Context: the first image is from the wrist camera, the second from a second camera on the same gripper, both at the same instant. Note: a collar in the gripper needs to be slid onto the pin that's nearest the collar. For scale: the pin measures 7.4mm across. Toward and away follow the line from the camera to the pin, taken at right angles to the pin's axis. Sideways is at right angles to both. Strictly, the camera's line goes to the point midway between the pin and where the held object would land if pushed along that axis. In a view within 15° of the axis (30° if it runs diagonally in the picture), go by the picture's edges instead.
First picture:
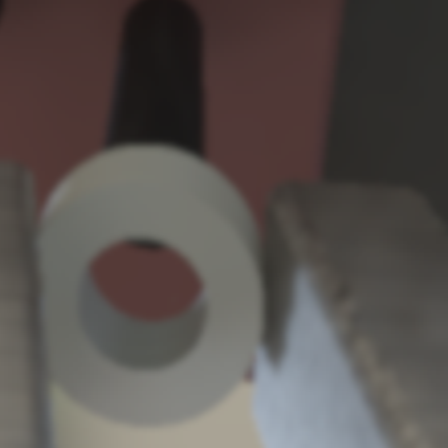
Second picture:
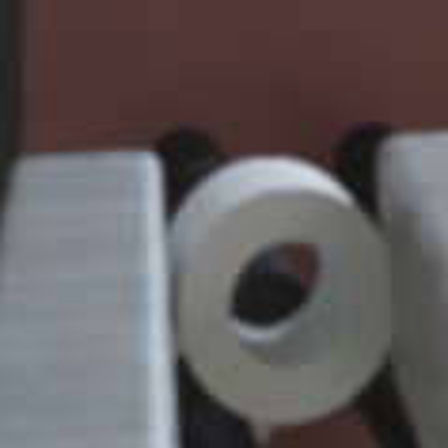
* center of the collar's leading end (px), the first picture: x=149, y=258
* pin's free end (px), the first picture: x=151, y=194
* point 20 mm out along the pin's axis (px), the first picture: x=142, y=323
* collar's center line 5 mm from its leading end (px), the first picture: x=144, y=289
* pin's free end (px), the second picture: x=268, y=324
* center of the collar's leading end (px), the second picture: x=264, y=266
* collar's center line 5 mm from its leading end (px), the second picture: x=281, y=291
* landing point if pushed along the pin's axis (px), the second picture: x=263, y=264
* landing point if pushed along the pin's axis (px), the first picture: x=149, y=256
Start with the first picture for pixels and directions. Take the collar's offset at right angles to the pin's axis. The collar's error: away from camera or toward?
Away from the camera.
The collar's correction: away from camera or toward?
Toward the camera.
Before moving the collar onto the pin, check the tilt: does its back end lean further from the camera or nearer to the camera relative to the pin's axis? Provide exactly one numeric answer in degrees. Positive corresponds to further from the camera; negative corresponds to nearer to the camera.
0
